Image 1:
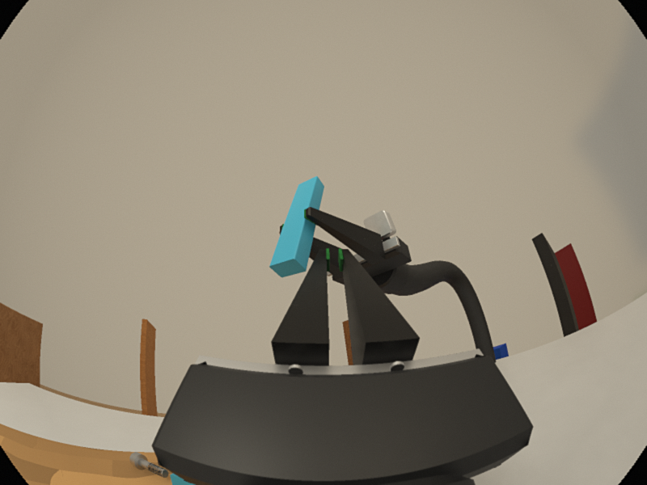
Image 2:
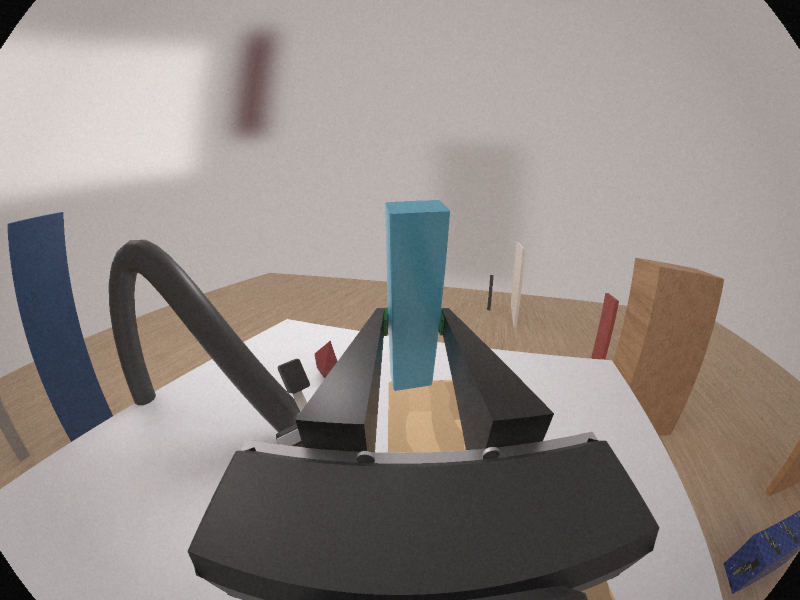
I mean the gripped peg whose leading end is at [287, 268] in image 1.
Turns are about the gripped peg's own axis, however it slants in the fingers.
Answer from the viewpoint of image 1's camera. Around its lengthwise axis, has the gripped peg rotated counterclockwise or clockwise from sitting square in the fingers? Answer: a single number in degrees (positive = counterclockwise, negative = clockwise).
-10

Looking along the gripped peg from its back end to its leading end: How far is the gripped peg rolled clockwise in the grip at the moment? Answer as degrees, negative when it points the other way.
-10

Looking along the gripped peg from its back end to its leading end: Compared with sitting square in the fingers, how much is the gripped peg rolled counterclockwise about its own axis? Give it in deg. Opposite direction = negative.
10
